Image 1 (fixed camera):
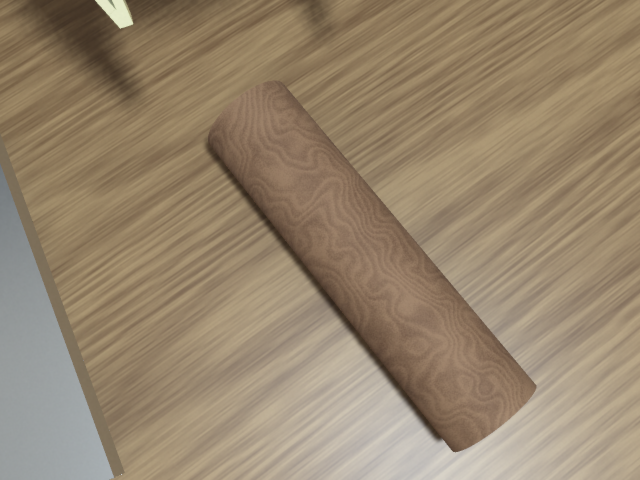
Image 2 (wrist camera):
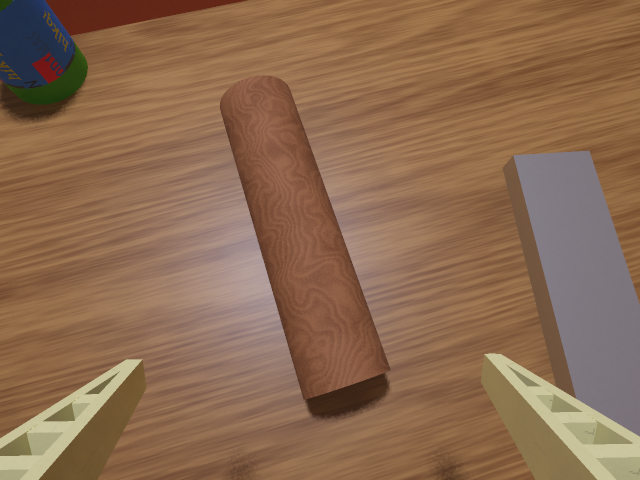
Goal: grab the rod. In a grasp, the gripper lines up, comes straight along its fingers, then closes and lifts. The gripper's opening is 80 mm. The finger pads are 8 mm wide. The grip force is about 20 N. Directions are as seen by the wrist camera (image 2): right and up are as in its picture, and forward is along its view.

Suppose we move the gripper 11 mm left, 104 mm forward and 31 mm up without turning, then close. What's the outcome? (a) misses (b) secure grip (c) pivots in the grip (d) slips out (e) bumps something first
b

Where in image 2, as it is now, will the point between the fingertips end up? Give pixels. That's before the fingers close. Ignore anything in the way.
(295, 240)

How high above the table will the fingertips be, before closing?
27 mm

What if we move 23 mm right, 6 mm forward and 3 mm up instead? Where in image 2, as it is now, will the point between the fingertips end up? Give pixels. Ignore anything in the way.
(405, 350)

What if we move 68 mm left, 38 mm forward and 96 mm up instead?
(109, 43)

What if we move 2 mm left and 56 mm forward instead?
(311, 323)

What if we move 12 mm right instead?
(364, 370)

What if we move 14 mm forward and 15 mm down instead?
(315, 409)
